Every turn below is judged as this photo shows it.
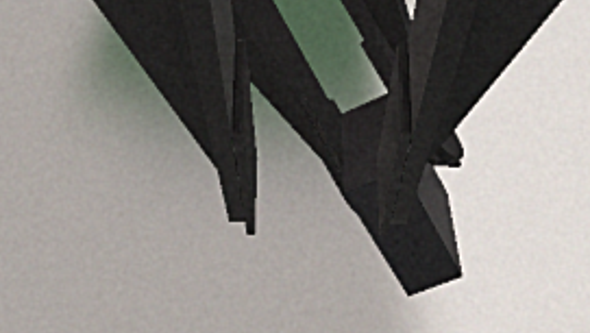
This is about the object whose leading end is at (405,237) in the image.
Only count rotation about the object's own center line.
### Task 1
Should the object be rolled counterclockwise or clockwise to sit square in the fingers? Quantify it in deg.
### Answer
Counterclockwise, 17 degrees
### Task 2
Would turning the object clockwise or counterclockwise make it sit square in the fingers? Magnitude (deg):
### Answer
Counterclockwise, 17 degrees
